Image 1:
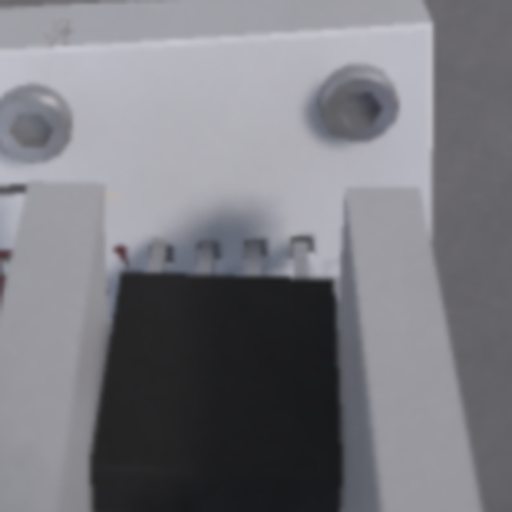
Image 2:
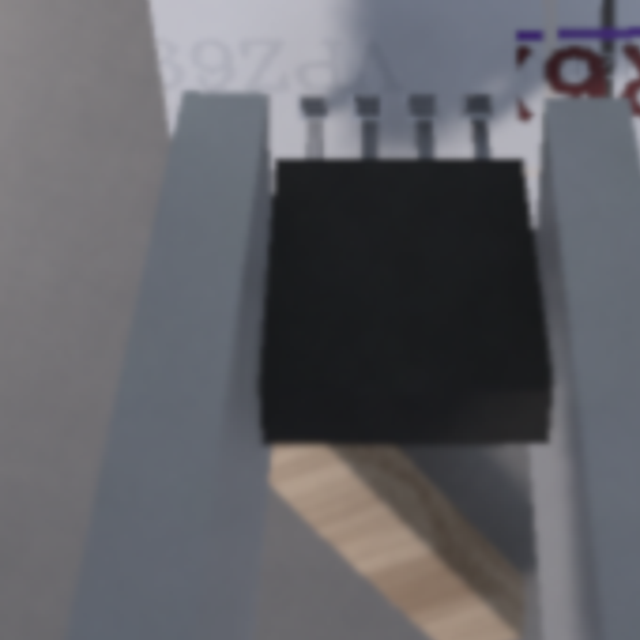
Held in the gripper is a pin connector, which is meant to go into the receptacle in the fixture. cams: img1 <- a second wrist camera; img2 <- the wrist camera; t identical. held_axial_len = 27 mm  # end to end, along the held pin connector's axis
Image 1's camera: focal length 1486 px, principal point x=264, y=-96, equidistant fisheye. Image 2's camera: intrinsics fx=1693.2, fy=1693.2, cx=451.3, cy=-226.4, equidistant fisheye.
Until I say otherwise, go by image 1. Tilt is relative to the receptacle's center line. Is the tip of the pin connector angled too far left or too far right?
Too far right

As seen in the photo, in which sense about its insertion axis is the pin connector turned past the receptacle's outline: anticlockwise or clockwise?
clockwise

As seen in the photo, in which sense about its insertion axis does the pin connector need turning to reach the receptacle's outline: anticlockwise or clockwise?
anticlockwise

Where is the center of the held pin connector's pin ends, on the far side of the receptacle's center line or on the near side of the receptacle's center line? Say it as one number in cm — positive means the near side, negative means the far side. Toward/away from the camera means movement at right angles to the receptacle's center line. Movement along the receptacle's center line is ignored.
0.09

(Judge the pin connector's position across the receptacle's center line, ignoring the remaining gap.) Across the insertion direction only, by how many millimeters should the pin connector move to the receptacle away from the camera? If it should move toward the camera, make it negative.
+0.9 mm

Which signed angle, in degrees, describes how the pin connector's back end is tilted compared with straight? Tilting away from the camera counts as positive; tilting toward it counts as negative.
+2°
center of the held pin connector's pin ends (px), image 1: x=230, y=245
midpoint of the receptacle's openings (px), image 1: x=232, y=251
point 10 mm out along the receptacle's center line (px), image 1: x=239, y=327
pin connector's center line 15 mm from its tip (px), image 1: x=222, y=372
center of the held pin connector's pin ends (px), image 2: x=397, y=125
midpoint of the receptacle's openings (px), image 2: x=394, y=107
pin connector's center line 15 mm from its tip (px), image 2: x=401, y=272
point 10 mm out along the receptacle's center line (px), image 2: x=384, y=206
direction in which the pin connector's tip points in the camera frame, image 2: [-0.04, -0.38, 0.92]
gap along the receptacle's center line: 0.06 cm
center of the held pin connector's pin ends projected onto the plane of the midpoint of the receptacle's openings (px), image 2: x=397, y=119
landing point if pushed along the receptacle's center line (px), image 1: x=230, y=241
